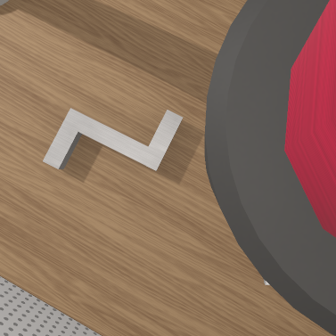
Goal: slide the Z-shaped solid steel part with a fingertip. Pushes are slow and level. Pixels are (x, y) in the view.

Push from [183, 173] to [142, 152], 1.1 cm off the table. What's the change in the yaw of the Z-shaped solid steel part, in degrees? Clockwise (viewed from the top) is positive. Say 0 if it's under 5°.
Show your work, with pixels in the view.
In the view, it goes mostly left.
The center of mass is at [114, 140].
The push's line passes through the center of mass.
Pushing left, through the center of mass, slides it with almost no turn.
Answer: 0
